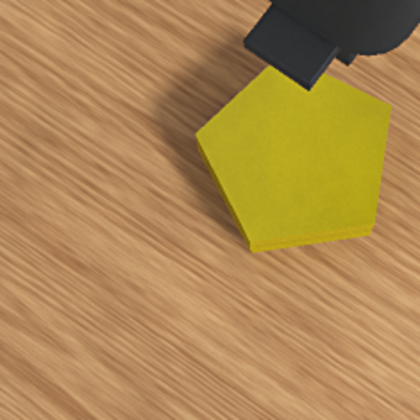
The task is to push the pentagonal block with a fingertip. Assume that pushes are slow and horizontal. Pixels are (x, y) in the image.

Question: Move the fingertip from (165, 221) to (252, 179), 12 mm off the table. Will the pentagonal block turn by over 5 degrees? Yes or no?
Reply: No
